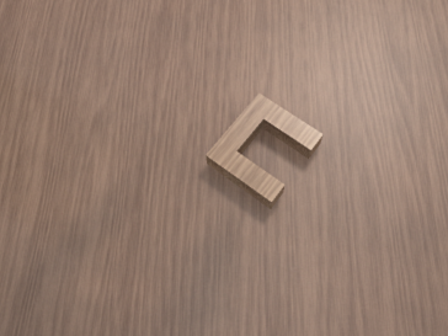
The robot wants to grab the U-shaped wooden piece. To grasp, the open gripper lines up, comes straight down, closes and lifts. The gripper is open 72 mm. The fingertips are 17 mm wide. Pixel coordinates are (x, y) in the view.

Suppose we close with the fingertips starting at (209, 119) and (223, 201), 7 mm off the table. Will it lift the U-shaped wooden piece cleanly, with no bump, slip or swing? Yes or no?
No
